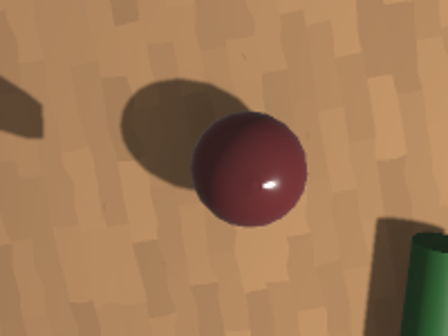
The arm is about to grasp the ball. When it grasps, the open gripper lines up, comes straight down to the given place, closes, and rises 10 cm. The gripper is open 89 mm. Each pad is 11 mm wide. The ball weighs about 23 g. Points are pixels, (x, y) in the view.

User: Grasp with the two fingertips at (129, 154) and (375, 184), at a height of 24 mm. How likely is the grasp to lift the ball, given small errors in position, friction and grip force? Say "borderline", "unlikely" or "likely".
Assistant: likely
